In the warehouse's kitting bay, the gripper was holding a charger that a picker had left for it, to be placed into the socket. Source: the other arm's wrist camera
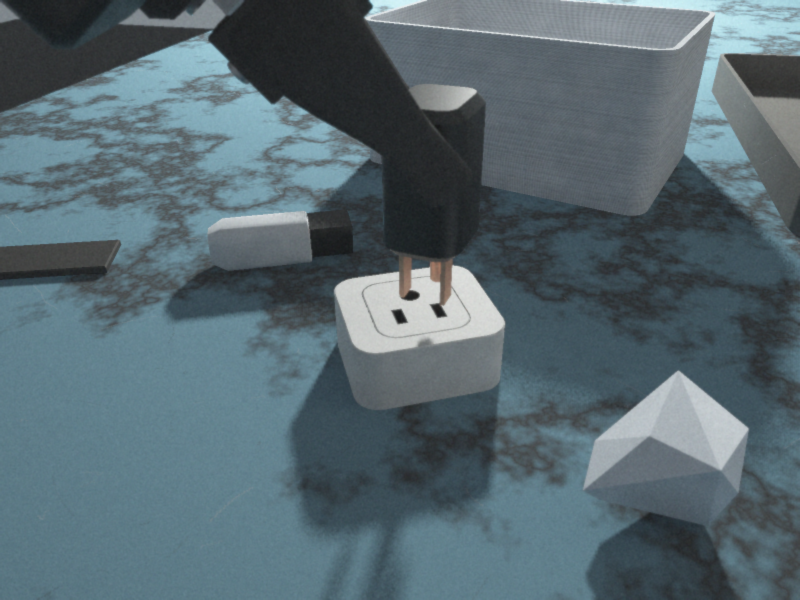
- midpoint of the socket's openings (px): (414, 304)
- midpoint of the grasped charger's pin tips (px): (431, 288)
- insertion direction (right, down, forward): [0.01, 0.84, 0.54]
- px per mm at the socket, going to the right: 3.1
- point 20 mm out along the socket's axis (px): (414, 249)
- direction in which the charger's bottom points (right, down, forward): [0.01, 0.85, 0.53]

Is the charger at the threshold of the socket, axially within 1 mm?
no
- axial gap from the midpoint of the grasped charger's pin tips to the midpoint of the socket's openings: 9.4 mm
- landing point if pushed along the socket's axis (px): (430, 314)

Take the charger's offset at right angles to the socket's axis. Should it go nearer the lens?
No

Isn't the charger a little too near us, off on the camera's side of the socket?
Yes

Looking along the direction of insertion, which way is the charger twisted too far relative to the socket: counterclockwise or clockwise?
clockwise

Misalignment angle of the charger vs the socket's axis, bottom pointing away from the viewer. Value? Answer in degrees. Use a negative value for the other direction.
-1
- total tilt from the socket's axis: 1°
